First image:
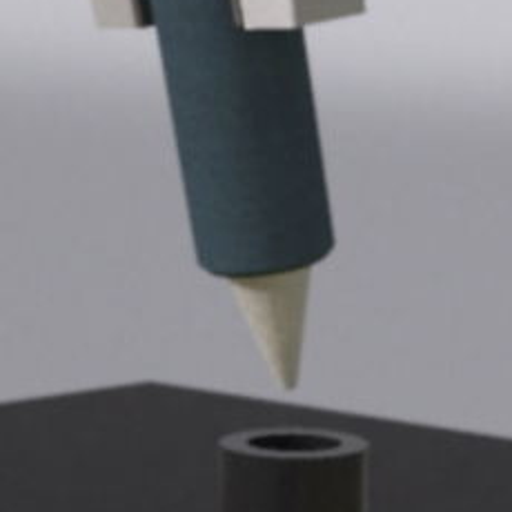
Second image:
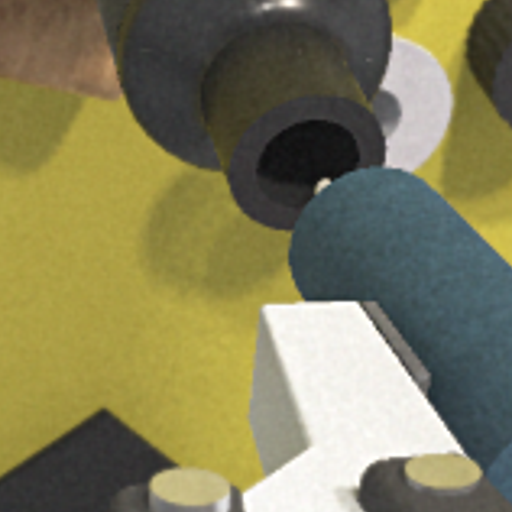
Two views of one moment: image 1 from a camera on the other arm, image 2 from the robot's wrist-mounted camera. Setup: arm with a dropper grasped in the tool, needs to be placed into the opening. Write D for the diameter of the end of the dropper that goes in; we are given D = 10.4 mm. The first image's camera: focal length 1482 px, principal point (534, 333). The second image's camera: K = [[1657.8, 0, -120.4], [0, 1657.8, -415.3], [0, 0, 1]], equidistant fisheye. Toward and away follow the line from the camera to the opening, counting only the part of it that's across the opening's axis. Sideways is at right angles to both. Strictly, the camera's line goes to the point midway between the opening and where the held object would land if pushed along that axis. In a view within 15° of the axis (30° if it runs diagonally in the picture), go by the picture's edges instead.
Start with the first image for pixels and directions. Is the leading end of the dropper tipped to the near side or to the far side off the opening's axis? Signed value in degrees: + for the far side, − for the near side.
10
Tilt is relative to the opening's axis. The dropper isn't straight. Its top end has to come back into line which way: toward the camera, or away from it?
away
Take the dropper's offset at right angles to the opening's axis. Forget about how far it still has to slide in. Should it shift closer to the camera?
No
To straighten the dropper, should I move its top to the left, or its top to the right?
Top to the right
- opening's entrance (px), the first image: (294, 442)
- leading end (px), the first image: (288, 387)
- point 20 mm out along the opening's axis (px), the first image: (299, 277)
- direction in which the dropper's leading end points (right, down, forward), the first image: [0.10, 0.94, 0.31]
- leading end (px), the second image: (325, 189)
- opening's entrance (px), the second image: (308, 164)
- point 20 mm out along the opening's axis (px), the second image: (355, 271)
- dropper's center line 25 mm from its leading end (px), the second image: (395, 276)
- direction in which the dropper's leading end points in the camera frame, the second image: [0.00, 0.03, 1.00]
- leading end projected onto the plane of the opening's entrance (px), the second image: (309, 155)
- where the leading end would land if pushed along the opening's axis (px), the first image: (287, 443)
